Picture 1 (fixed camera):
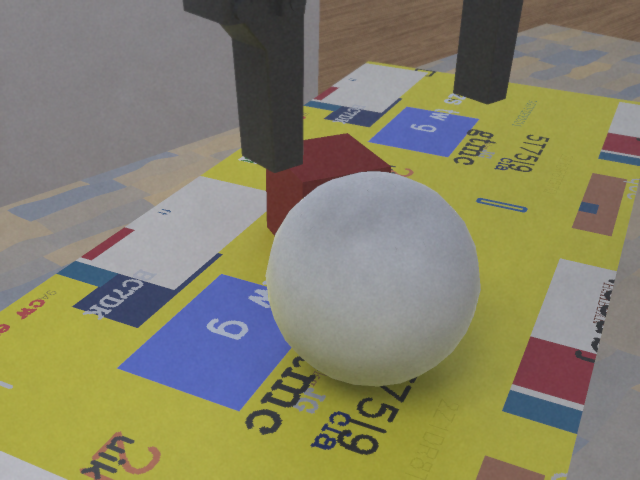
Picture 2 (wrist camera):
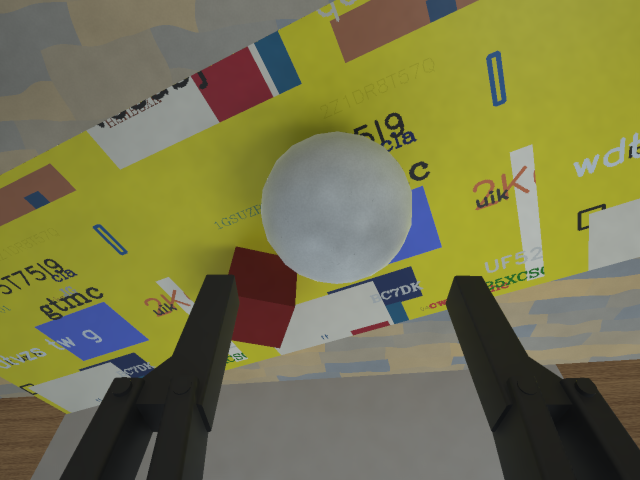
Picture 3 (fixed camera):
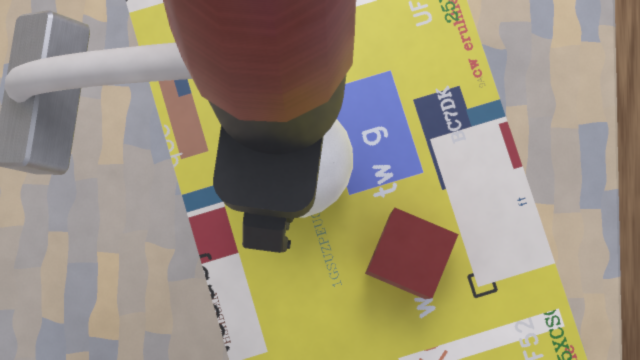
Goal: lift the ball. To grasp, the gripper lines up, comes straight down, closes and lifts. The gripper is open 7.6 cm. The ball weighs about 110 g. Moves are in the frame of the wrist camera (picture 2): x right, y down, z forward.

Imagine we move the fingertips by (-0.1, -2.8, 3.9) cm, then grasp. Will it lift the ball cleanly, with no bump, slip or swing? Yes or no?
Yes
